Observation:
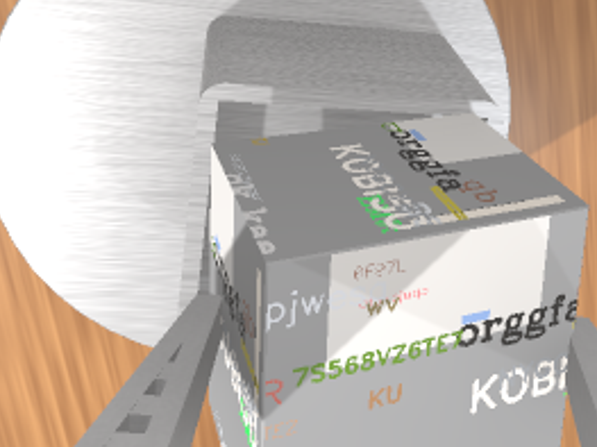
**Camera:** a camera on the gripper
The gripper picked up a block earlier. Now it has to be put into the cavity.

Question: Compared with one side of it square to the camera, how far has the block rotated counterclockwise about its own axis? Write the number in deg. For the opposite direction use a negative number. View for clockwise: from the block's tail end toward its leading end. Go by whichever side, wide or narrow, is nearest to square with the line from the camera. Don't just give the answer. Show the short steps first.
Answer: Across its leading end, its midline runs from [209, 275] to [462, 230]
Square to the camera, that would run from [227, 334] to [452, 173]
So it's rolled about 30° clockwise
=> -30
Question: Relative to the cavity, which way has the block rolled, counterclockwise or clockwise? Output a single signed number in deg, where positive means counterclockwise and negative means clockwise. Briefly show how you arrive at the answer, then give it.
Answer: Across its leading end, its midline runs from [209, 275] to [462, 230]
Matched to the cavity, that would run from [210, 264] to [461, 239]
So it's rolled about 5° counterclockwise
=> +5
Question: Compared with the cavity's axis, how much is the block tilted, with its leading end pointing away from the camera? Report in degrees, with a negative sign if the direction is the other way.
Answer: -3
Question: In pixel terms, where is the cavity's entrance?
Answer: [339, 233]
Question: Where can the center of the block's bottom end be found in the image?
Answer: [344, 251]
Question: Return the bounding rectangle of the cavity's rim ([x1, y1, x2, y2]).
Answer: [192, 100, 487, 349]
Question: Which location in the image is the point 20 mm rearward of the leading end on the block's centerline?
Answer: [389, 324]
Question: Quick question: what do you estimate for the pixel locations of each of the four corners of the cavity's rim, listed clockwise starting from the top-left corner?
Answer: [218, 100], [487, 118], [446, 349], [192, 347]
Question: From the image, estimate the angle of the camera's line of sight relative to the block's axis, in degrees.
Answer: 38
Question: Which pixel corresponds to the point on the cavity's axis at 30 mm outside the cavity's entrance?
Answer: [365, 349]
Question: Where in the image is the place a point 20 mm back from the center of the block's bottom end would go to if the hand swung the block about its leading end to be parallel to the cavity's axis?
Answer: [361, 328]
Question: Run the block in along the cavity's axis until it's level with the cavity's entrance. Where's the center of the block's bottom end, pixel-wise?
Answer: [340, 234]
